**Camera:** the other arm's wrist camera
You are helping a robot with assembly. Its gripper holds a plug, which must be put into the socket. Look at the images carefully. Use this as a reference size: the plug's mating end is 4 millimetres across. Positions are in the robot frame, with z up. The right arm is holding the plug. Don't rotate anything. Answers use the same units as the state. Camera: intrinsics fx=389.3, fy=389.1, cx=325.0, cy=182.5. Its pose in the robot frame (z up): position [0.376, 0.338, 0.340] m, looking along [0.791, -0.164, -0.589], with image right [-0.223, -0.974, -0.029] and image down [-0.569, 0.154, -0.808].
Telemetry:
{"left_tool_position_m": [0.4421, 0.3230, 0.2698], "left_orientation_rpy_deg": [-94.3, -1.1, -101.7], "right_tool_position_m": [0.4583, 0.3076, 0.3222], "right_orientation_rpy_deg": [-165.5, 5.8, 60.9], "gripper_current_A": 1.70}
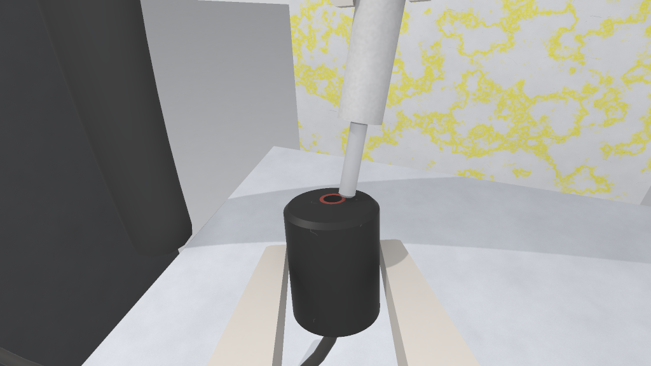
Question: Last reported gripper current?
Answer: 1.70 A
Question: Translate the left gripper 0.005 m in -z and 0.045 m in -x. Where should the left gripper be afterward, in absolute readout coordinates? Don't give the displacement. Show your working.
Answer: Now at [0.4421, 0.3230, 0.2698]
Move by [-0.0450, 0.0000, -0.0050]
x: 0.4421 - 0.0450 = 0.3971
y: 0.3230 + 0.0000 = 0.3230
z: 0.2698 - 0.0050 = 0.2648
Final answer: [0.3971, 0.3230, 0.2648]
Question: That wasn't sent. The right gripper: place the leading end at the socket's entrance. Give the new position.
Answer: [0.4594, 0.3107, 0.3211]
